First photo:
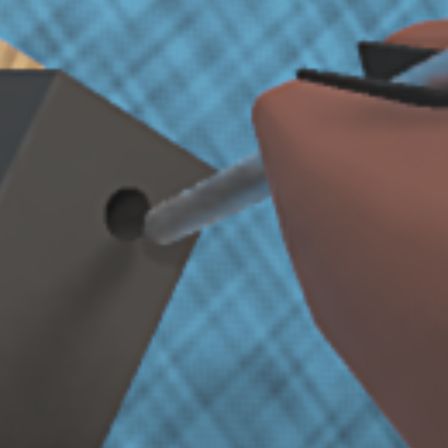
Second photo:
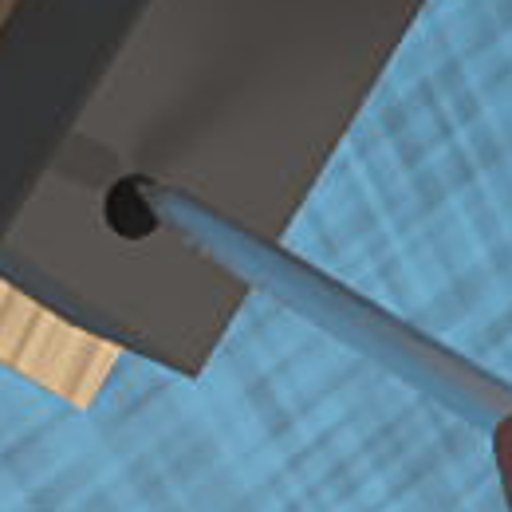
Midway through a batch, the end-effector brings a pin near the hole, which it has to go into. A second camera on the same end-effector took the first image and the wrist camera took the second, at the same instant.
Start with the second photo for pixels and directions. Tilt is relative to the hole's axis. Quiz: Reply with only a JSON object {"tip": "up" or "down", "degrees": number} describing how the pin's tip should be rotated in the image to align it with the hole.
{"tip": "down", "degrees": 12.5}
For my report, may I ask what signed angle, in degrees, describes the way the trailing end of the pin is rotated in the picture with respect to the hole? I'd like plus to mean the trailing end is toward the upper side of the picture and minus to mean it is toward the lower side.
-12.5°
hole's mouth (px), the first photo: [128, 214]
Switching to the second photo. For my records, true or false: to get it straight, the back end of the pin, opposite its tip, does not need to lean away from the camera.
True
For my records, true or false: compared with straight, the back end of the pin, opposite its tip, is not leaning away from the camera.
False
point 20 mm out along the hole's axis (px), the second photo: [263, 239]
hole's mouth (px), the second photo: [134, 206]
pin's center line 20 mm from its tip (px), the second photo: [312, 293]
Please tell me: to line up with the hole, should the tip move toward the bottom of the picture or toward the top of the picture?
down
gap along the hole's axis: 1.9 mm
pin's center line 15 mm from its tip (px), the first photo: [200, 206]
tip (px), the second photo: [138, 186]
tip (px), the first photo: [145, 233]
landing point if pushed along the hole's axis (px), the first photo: [134, 231]
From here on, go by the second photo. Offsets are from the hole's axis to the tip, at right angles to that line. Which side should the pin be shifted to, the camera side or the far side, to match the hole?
The far side, 1.0 mm.
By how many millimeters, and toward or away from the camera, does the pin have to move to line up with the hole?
1.0 mm away from the camera.
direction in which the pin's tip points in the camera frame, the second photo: [-0.56, -0.41, 0.72]
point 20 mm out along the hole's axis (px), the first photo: [255, 236]
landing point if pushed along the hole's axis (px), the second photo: [128, 184]
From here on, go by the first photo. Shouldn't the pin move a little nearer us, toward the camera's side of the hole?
Yes
